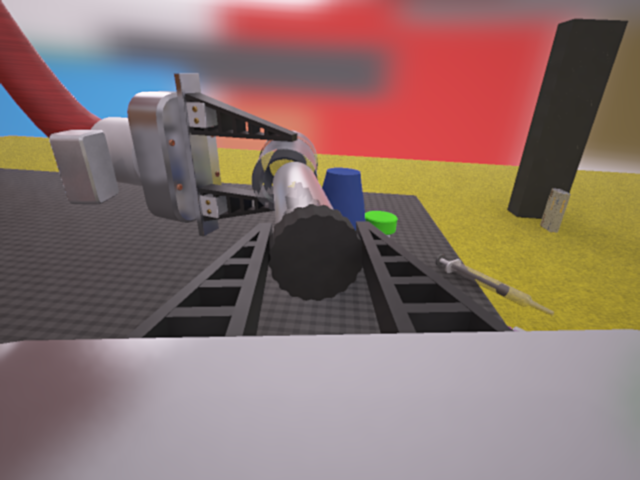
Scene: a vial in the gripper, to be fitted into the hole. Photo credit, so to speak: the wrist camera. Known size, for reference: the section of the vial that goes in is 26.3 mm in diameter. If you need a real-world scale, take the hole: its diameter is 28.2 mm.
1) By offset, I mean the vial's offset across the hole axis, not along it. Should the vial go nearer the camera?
No

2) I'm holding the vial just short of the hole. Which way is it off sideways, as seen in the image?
Right.

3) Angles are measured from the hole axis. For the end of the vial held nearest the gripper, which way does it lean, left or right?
right

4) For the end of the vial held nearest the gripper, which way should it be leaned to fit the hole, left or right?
left

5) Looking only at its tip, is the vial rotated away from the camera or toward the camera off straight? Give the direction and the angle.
Away from the camera, 3°
